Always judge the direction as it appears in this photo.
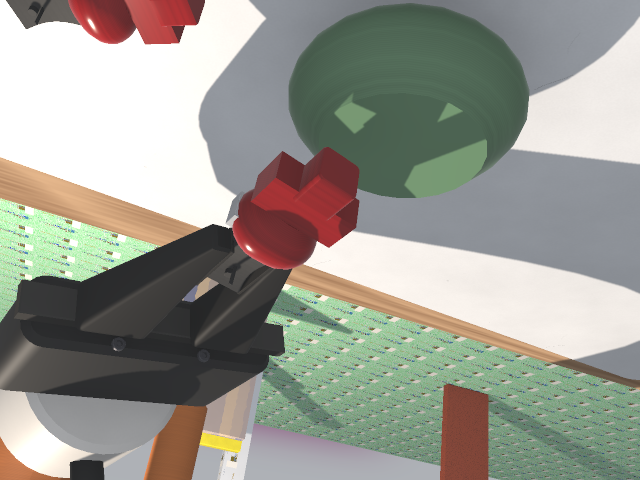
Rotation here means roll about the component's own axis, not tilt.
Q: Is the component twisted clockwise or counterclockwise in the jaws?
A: clockwise
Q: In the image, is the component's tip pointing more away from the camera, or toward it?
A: toward
